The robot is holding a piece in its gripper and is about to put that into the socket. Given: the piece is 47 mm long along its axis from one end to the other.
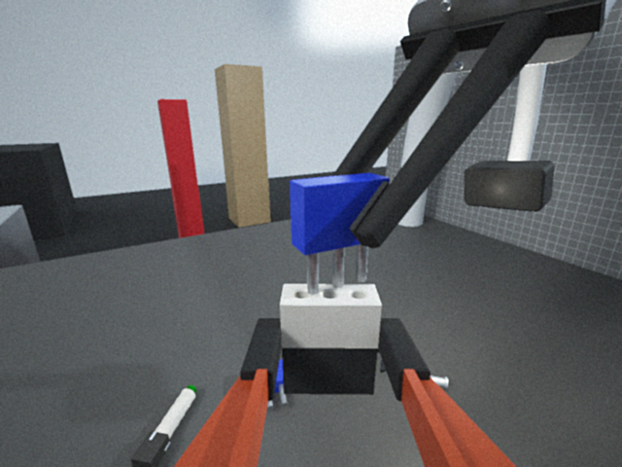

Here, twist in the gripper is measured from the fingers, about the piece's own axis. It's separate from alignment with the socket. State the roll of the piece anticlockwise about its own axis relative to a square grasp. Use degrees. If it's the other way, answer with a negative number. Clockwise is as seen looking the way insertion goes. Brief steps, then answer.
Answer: Across its tip, its midline runs from (308, 292) to (364, 278)
Square in the fingers, that would run from (312, 296) to (359, 275)
So it's rolled about 14° clockwise
So: -14
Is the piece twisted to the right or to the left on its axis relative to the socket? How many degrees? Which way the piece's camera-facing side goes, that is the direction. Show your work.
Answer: Across its tip, its midline runs from (308, 292) to (364, 278)
Matched to the socket, that would run from (305, 285) to (370, 285)
So it's rolled about 26° to the right
So: Right, 26 degrees
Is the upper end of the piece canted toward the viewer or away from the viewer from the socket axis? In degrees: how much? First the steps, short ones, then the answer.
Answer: Tip at (337, 285)
30 mm back along its center line: (339, 219)
If it were straight, that would be at (339, 219)
The difference has a component of 0.1 px away from the viewer
At about 0.76 px/mm, that's 0.1 / 0.76 = 0.1 mm
Its upper end leans asin(0.1 / 30) = 0° that way
So: 0 degrees
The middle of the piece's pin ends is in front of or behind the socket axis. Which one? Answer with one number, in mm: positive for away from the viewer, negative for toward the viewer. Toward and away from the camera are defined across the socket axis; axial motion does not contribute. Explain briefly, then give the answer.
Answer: Tip at (337, 285), socket at (329, 293)
Gap along the axis ≈ 1.3 mm
Pushed straight in, it lands at (337, 288)
Its miss has a component of 5.9 px away from the viewer
Scale that way ≈ 1.2 px/mm
Offset = 5.9 / 1.2 = 4.9 mm
So: 4.9
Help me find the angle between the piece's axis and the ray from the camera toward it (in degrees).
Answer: 61 degrees
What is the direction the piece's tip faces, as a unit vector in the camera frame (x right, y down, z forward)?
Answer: [0.01, 0.94, 0.34]
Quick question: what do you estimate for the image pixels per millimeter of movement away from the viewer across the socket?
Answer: 1.2
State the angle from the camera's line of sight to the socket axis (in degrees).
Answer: 59 degrees
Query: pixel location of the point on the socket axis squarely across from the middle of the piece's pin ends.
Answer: (329, 290)
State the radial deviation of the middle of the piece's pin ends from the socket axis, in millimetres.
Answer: 5.9 mm
